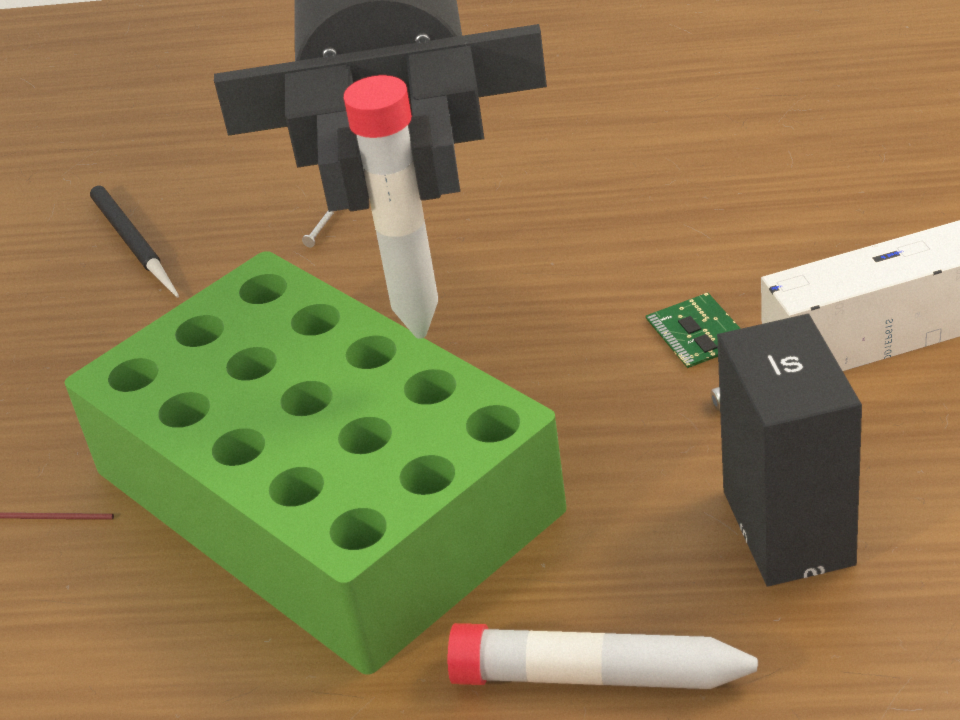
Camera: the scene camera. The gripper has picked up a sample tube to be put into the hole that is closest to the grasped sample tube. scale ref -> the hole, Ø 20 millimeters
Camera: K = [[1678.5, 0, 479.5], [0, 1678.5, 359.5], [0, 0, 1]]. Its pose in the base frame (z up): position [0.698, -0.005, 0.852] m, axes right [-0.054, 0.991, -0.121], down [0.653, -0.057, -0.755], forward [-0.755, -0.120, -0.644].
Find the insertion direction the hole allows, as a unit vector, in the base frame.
[0.00, 0.00, -1.00]
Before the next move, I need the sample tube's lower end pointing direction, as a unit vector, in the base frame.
[0.00, 0.00, -1.00]
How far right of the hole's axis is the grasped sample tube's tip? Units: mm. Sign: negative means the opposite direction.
0.2
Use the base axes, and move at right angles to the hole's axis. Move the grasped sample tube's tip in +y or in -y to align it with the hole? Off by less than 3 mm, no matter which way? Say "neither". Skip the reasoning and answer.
neither
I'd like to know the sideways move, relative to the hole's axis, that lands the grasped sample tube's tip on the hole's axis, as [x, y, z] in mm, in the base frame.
[0.5, -0.1, 0.0]
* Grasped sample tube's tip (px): (420, 334)
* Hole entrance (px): (430, 386)
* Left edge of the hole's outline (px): (404, 391)
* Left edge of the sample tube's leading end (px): (414, 335)
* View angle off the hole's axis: 49.3 deg
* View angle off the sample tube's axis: 51.1 deg
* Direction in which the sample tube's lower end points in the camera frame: [0.12, 0.76, 0.64]
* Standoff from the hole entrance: 25.1 mm
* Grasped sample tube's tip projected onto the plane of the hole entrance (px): (430, 385)
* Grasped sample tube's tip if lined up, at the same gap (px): (420, 335)
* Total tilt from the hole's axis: 0.0 deg
